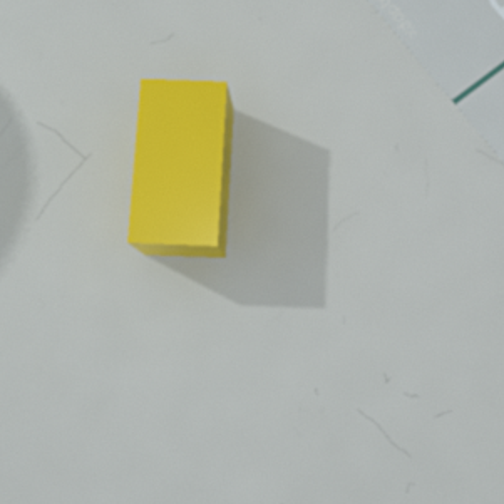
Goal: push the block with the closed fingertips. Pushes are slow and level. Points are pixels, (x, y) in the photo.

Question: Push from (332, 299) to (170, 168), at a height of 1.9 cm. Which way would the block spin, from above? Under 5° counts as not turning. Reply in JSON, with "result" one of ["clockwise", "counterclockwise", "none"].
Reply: {"result": "clockwise"}
